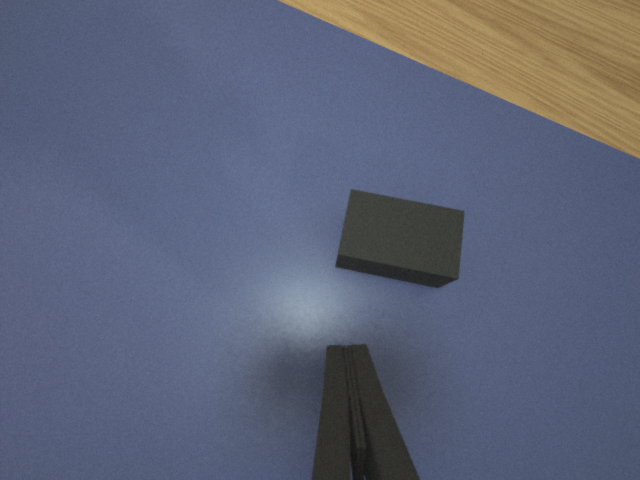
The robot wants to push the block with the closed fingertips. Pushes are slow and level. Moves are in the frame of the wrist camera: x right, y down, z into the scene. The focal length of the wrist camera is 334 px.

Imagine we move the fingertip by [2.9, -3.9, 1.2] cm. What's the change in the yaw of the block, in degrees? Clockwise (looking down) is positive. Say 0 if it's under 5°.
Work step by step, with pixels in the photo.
The push goes from [346, 367] to [417, 256].
In the photo, it goes mostly up.
The center of mass is at [396, 240].
The push's line passes right of the center of mass.
Pushing up, right of the center of mass, turns it counterclockwise.
Answer: -22

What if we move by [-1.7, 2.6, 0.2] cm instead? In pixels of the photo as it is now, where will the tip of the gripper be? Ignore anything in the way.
[300, 435]

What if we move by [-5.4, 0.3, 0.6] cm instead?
[202, 367]
